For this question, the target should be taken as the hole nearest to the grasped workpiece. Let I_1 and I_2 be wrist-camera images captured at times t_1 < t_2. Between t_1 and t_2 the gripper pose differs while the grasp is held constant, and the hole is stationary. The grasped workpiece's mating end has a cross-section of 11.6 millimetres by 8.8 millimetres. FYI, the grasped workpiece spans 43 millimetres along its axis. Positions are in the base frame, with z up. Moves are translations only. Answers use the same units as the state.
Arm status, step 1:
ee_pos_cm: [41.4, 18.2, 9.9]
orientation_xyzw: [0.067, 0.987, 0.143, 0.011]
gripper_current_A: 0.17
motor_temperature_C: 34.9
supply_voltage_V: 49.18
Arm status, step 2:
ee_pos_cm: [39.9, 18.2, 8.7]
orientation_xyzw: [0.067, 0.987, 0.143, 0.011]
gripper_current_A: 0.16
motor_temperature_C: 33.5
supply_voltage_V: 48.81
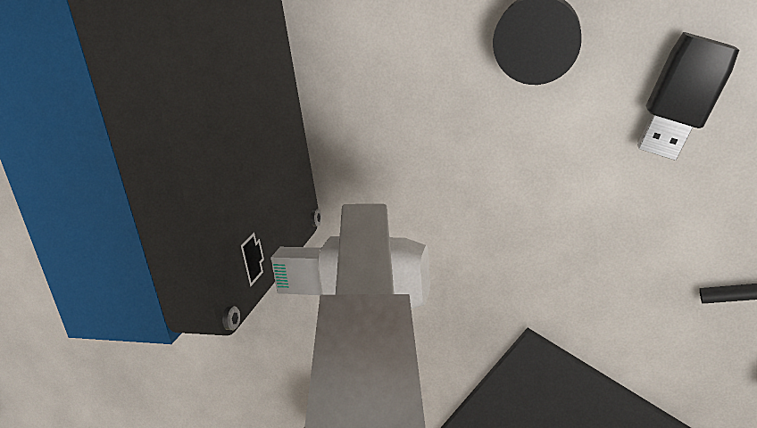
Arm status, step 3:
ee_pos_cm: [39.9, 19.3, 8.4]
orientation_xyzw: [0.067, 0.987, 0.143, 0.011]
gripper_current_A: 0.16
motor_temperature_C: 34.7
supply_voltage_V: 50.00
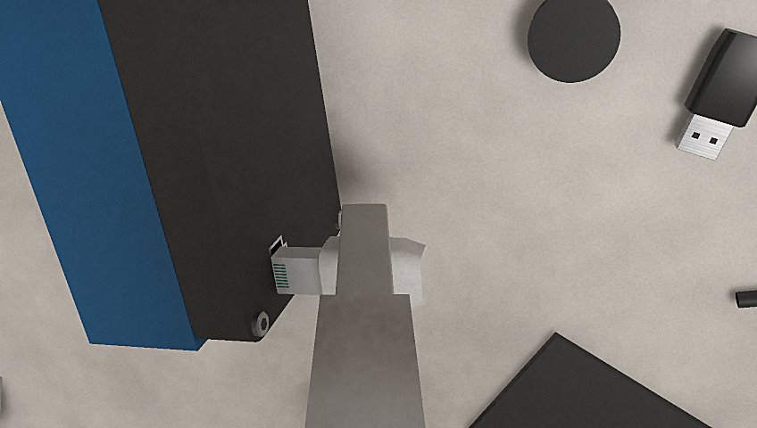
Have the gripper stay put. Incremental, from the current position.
[0.0, 0.0, 0.0]
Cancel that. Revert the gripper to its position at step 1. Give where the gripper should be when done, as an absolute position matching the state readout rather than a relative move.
[41.4, 18.2, 9.9]
